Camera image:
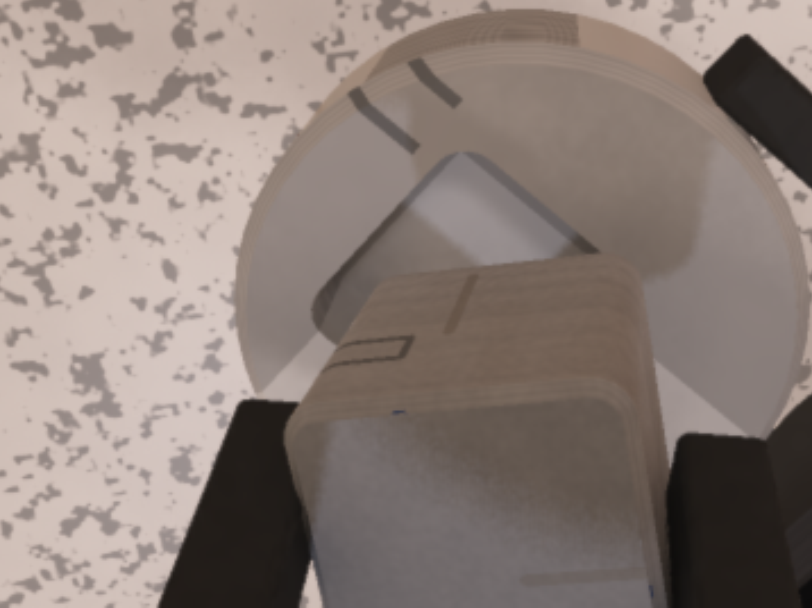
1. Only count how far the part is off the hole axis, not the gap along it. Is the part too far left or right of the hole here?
right

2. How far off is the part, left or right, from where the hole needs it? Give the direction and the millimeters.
5.5 mm right

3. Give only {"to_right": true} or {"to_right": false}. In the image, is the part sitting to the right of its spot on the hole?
{"to_right": true}

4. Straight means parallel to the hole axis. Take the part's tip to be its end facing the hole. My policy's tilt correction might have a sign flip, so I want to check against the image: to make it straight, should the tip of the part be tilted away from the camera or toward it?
The tip should be tilted toward the camera.

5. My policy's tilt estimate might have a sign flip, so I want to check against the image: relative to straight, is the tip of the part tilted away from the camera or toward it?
The tip is tilted away from the camera.

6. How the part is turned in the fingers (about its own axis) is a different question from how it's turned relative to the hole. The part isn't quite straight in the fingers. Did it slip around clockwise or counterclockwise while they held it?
It slipped around counterclockwise, 14 degrees.

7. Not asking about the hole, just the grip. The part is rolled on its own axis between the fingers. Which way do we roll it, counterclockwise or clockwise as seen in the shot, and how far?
Clockwise, 14°

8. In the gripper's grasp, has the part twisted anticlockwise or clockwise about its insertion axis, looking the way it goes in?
Anticlockwise

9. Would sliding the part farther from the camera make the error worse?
Yes

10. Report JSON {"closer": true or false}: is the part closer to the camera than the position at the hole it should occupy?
{"closer": false}

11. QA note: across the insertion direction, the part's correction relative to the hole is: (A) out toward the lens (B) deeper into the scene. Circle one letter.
A

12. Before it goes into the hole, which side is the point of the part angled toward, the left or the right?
It's angled toward the right.

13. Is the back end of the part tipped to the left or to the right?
left
